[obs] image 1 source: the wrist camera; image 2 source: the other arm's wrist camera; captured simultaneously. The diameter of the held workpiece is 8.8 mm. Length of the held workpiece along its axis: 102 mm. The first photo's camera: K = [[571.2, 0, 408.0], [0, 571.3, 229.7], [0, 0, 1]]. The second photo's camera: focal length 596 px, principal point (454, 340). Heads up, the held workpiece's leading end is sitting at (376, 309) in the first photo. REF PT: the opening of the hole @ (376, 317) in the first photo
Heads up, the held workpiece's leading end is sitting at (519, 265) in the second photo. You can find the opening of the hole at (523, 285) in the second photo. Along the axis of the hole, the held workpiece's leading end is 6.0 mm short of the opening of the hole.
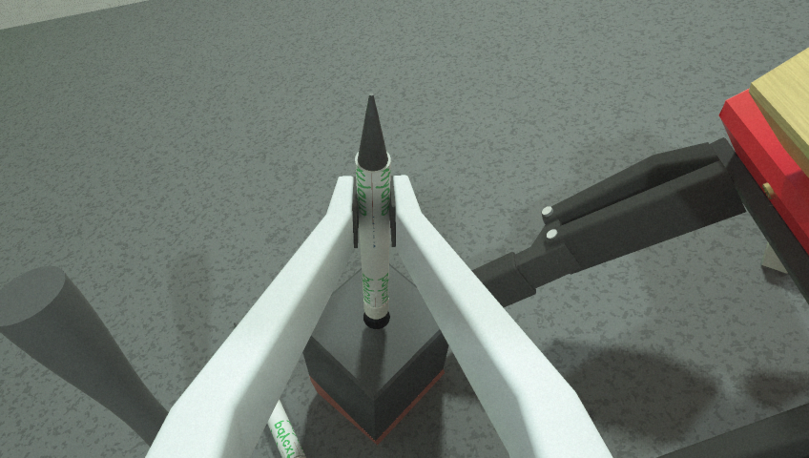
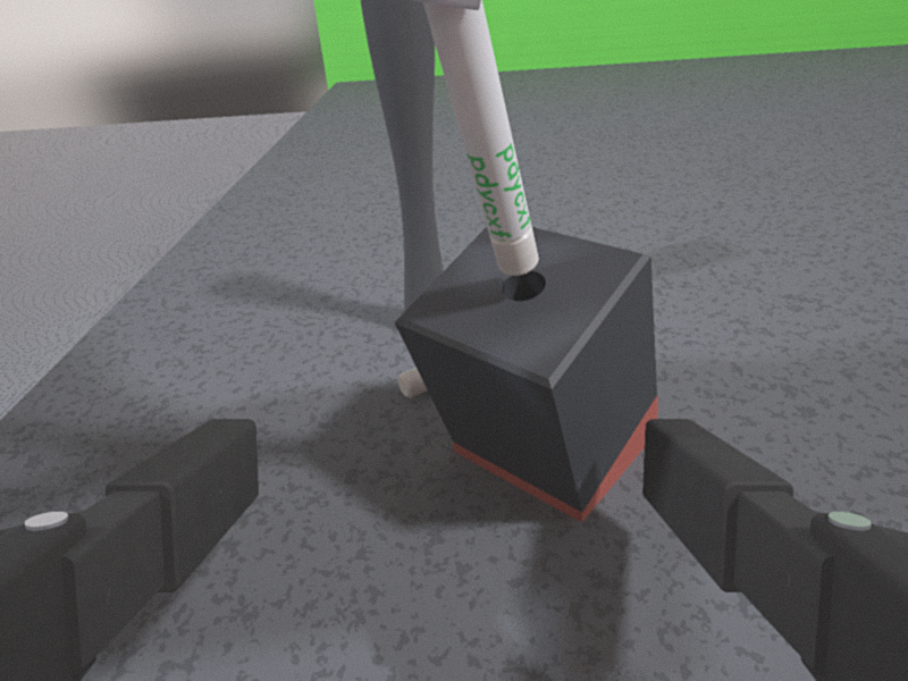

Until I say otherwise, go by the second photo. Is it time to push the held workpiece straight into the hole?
Yes. It's lined up and straight, so guide it straight in.
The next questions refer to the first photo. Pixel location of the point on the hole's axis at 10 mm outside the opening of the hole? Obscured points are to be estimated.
(376, 304)
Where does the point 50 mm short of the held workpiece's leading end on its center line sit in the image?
(374, 230)
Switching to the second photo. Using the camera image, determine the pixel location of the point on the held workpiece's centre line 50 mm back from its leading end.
(459, 27)
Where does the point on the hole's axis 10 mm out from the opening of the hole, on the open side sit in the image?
(515, 251)
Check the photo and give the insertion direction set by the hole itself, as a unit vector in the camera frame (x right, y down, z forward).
[0.27, 0.66, 0.70]
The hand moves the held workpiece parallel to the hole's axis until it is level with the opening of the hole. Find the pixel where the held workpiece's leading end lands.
(524, 285)
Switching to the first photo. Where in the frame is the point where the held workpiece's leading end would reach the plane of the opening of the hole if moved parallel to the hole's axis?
(376, 316)
